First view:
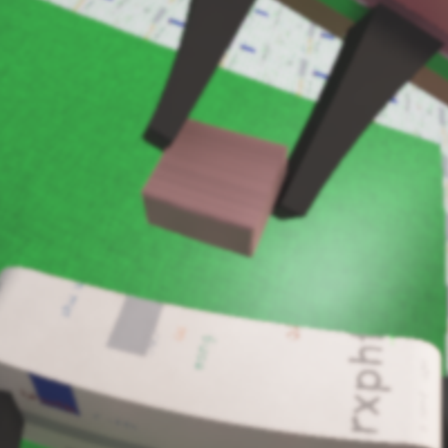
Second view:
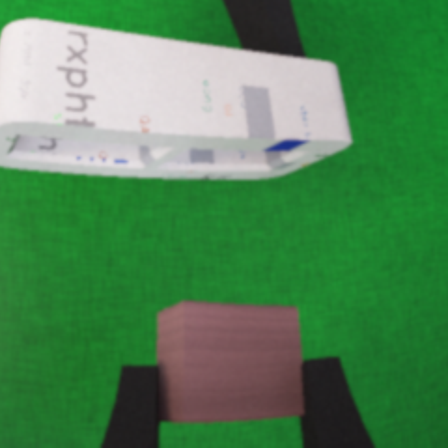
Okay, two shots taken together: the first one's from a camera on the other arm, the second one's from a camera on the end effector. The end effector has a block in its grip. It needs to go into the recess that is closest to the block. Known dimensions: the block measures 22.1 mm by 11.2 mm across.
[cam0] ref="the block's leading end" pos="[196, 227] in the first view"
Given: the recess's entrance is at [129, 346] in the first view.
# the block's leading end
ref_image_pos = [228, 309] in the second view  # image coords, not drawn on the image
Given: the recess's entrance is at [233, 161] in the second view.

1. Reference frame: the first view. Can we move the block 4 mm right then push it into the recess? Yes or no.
No. That move goes the wrong way. Tilt the block's rear end 7.2° left and 13.2° away from the camera, pivoting on its leading end. Shift the block 4 mm left. Then push it straight in.
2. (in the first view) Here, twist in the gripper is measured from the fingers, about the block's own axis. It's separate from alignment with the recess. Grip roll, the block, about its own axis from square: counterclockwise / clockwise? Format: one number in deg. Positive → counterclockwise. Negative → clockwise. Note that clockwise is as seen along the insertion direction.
-25.1
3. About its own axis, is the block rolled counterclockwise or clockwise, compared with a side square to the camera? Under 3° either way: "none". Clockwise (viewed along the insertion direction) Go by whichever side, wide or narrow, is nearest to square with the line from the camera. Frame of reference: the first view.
Clockwise
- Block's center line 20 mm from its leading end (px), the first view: [234, 149]
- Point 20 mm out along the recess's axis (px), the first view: [164, 255]
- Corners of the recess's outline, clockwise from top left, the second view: [162, 167], [191, 150], [302, 153], [266, 169]
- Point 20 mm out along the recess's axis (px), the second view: [244, 263]
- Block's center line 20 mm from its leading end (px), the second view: [231, 417]
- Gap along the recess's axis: 28 mm
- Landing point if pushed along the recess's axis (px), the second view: [214, 161]
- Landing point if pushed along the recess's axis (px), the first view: [154, 353]
